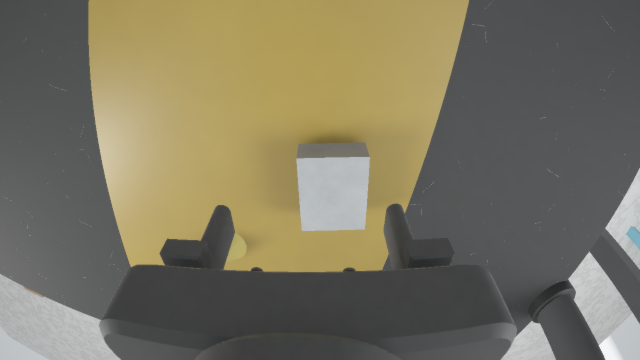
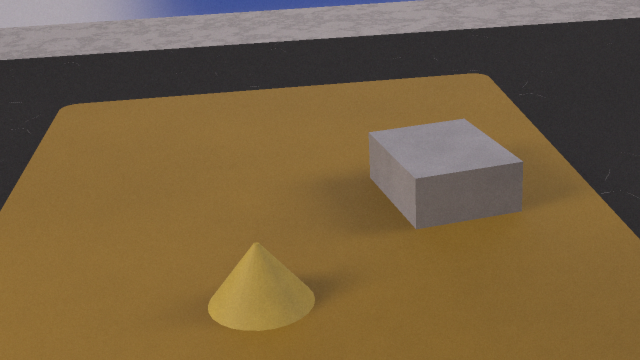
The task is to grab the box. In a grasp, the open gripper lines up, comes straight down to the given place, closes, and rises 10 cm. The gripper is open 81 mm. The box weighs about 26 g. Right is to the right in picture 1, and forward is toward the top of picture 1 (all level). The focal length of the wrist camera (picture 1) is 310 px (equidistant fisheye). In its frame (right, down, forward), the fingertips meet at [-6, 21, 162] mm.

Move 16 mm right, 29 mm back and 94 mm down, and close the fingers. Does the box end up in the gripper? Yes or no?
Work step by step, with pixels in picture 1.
Open fingertips: [282, 176] and [379, 176]
Their height above the table: 10 mm
Way in: clear.
The fingers overlap it by 16 mm from their tips.
Width at the pads: 54 mm
Once gripped, the pads press on it head-on.
Weight: about 26 g
Center of mass: [332, 188], 10 mm horizontally from the middle of where it's gripped
The pads can hold that.
Answer: Yes
